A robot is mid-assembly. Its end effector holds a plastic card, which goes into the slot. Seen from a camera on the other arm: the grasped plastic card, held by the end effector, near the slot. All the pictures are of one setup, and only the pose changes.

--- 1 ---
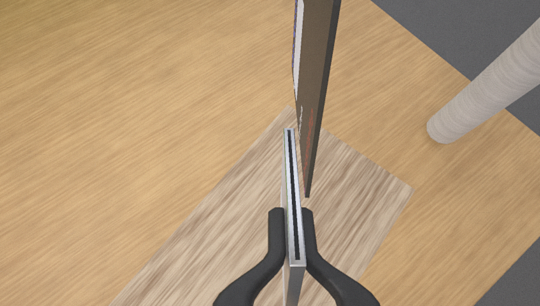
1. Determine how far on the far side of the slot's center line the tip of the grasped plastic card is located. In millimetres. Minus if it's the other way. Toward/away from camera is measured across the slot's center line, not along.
0.0
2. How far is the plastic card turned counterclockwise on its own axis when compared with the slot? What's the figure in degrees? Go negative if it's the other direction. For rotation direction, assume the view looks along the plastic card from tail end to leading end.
0

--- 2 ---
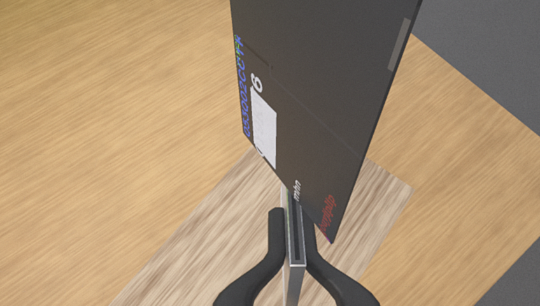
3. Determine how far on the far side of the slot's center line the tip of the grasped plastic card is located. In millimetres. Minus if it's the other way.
0.1
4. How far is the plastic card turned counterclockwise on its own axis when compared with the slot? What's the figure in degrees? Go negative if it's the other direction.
31

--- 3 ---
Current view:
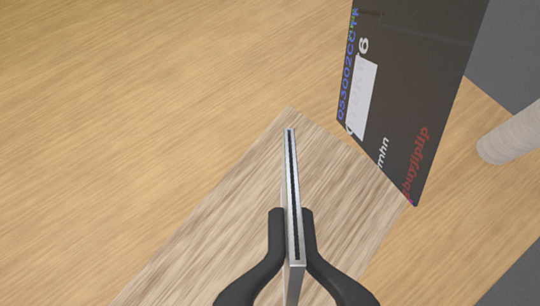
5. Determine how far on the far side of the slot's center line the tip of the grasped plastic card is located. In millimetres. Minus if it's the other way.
10.0
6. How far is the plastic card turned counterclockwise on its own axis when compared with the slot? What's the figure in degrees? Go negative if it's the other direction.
8

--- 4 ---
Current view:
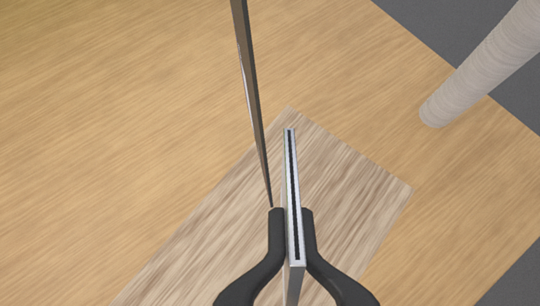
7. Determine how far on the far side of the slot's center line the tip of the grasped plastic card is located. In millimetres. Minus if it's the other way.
12.3
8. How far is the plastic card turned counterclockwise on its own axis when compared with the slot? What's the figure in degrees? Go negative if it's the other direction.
11

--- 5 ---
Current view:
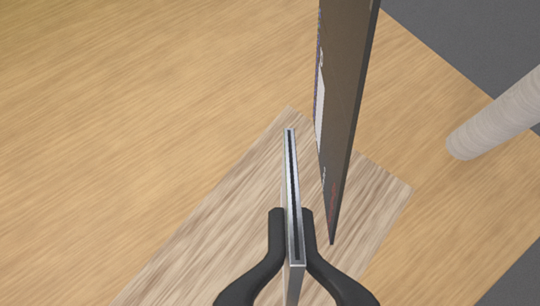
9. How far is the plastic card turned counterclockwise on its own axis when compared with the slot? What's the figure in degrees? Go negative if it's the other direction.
-1

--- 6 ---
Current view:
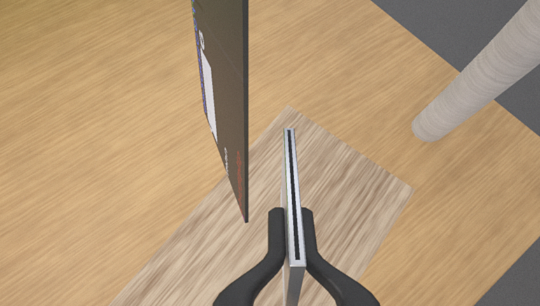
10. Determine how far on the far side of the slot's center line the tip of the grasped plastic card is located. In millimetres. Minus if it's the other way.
1.8
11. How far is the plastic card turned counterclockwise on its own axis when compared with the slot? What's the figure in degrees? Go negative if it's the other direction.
20
